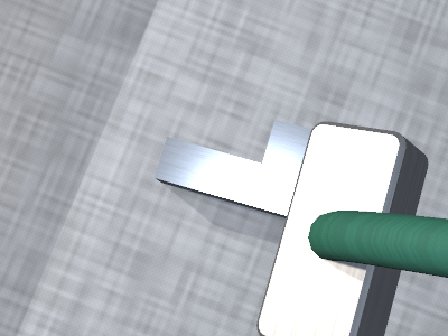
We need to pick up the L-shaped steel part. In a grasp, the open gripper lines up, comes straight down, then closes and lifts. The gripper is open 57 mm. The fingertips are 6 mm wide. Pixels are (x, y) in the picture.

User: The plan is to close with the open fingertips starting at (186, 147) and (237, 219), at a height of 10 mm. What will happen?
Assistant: A finger hits the L-shaped steel part on the way in.
